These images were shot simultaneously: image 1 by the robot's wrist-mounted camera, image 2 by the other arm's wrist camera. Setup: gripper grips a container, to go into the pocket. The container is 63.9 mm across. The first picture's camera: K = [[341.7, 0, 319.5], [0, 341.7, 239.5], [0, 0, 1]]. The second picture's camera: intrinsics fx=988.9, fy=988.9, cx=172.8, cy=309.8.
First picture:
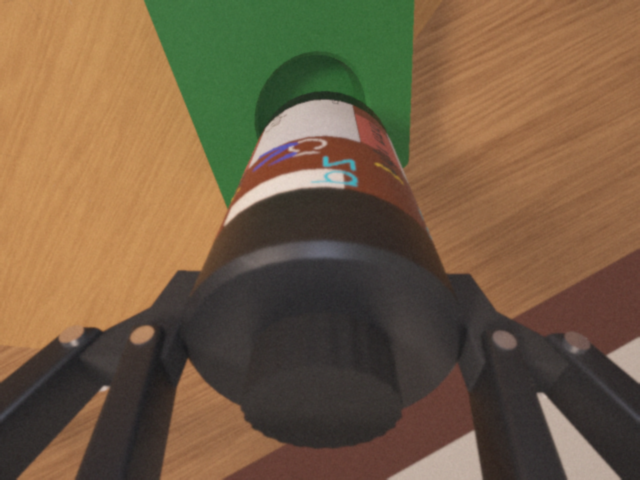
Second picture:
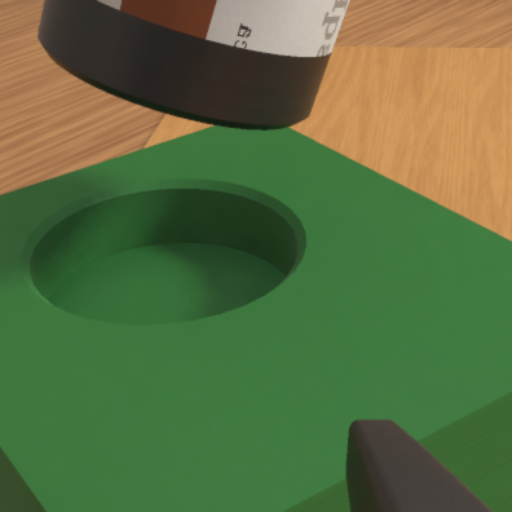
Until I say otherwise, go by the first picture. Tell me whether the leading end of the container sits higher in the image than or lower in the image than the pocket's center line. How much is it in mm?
Lower, 5.7 mm

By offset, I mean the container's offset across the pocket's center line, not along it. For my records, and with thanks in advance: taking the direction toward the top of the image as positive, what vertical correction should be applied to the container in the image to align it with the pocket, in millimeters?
+5.7 mm

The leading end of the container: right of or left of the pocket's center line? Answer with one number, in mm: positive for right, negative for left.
-8.7

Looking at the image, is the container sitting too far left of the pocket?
Yes

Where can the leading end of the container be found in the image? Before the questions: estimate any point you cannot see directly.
(324, 159)

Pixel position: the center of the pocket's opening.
(315, 119)

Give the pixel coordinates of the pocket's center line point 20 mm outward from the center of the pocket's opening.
(327, 132)

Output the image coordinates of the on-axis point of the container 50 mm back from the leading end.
(323, 213)

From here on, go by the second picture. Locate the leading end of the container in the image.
(174, 77)

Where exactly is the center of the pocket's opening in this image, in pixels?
(162, 243)

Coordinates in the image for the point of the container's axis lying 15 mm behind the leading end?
(192, 12)

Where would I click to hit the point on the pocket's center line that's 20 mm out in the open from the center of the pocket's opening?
(155, 167)

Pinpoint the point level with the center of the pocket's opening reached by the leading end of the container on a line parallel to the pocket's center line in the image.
(186, 224)

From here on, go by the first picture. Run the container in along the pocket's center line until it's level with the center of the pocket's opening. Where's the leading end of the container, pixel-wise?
(300, 131)
